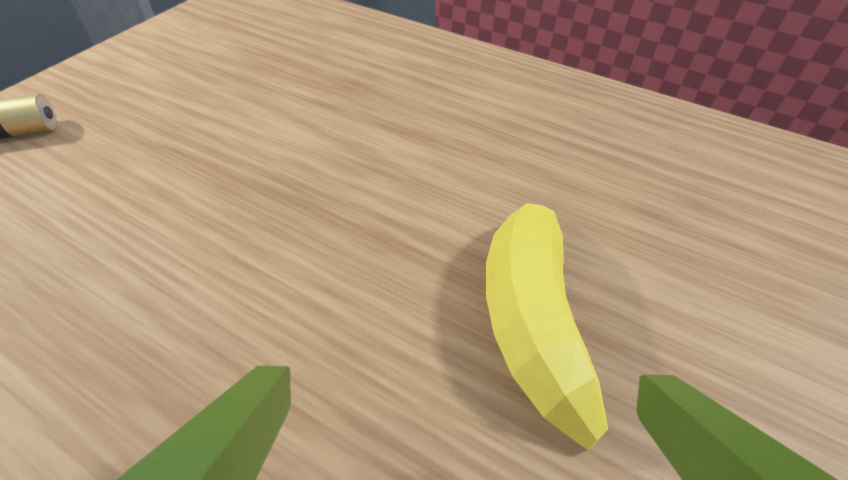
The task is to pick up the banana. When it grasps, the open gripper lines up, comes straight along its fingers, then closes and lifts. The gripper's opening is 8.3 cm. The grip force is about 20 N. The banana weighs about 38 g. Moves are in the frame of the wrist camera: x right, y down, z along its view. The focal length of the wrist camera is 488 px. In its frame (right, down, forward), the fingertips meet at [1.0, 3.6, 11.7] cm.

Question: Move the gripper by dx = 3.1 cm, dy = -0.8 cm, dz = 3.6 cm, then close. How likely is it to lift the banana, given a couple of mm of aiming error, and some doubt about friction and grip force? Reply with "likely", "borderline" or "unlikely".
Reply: borderline
